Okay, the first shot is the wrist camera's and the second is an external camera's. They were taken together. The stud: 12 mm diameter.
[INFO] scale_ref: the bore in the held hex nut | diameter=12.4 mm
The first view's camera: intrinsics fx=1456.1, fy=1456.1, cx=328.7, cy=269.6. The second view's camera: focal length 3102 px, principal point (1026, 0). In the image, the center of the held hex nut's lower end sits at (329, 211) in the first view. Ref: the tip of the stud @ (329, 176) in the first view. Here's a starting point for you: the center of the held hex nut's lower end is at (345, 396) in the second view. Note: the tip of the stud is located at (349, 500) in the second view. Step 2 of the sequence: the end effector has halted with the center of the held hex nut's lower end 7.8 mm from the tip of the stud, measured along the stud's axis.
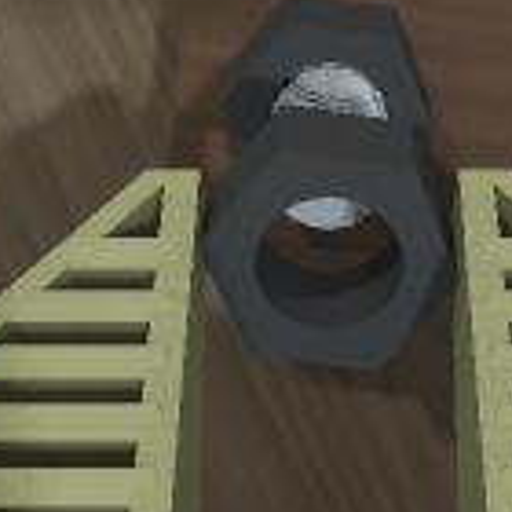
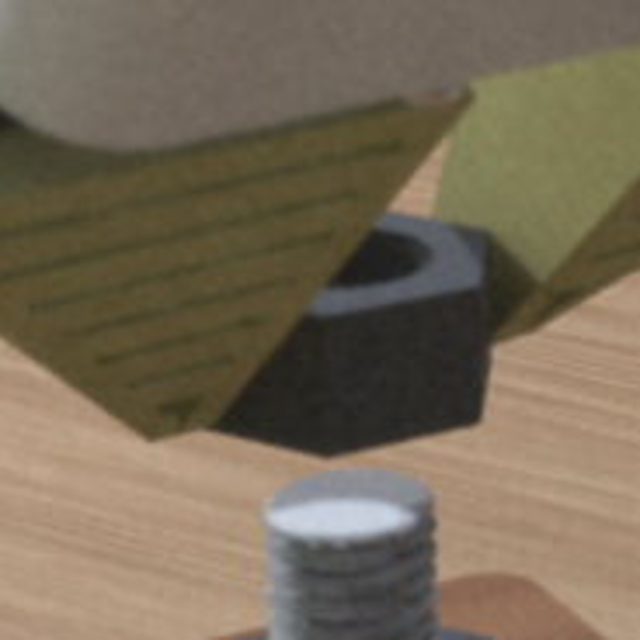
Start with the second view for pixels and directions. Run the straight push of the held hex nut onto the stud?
Yes. It's lined up and straight, so slide it straight on.
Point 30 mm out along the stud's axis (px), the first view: (329, 343)
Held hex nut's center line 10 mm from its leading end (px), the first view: (329, 264)
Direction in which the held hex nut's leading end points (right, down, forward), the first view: [0.00, -0.48, 0.88]
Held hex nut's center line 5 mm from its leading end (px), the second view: (343, 328)
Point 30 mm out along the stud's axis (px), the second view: (339, 89)
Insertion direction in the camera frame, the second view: [-0.03, 0.96, 0.26]
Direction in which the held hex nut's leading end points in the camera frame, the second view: [-0.03, 0.96, 0.26]
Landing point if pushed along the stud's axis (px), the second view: (348, 499)
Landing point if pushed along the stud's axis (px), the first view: (329, 174)
